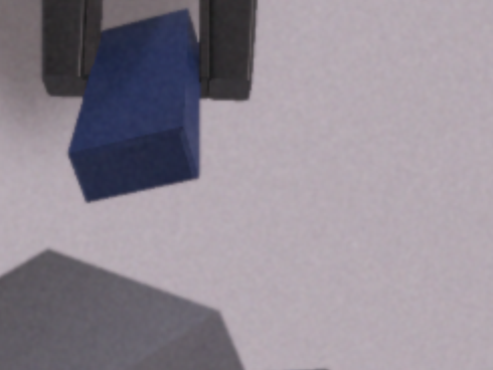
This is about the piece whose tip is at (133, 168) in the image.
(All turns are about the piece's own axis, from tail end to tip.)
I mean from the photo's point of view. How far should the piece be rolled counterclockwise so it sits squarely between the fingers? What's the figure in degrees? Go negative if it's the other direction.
-16

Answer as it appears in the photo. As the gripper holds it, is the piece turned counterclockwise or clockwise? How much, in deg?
counterclockwise, 16°

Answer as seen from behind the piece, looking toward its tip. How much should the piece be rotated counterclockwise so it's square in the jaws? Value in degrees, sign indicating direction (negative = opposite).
+16

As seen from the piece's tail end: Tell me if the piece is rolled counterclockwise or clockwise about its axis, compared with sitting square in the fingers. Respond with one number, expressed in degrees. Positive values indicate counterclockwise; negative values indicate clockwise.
-16
